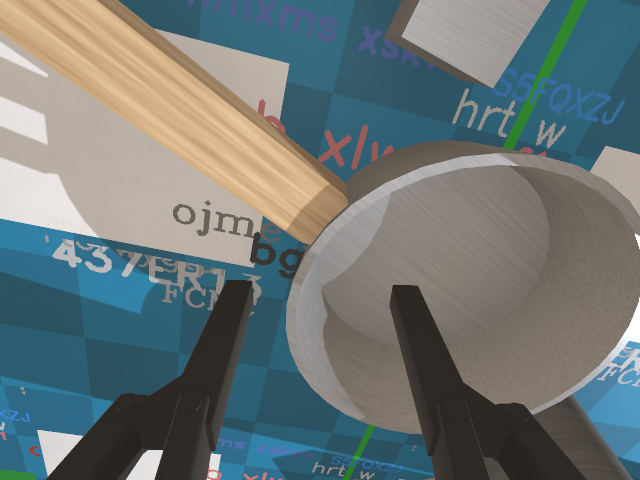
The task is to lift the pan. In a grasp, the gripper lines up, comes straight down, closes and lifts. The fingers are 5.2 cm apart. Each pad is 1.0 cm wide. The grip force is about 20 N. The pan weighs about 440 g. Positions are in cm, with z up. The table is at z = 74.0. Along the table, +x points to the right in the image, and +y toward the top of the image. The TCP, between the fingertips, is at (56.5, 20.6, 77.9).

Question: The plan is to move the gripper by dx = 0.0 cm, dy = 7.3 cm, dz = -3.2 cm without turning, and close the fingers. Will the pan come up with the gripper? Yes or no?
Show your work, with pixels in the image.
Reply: Open fingertips: (248, 71) and (393, 76)
Their height above the table: 0.7 cm
Way in: a finger hits the pan at (191, 98).
Answer: No
